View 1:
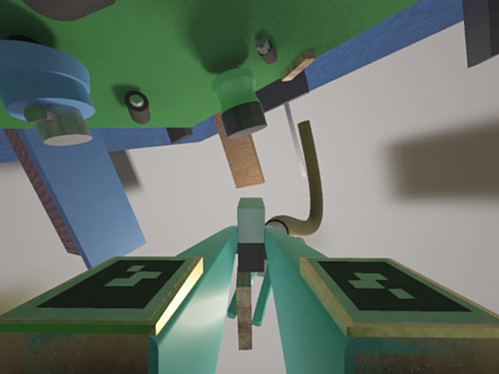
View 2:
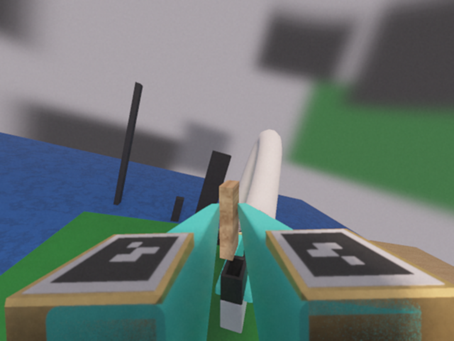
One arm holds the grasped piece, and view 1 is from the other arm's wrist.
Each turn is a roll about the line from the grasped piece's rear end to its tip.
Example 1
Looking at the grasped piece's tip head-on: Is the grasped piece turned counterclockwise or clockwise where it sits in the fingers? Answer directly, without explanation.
counterclockwise
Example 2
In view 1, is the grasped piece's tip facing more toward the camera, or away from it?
toward
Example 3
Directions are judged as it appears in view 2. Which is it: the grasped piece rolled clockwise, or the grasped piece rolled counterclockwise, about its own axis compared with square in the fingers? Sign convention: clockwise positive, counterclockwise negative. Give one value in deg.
17
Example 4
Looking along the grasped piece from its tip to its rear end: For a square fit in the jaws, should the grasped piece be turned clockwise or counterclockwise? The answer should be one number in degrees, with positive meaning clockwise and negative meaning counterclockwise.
17
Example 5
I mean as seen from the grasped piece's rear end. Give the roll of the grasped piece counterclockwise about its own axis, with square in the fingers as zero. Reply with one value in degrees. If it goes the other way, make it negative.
-17
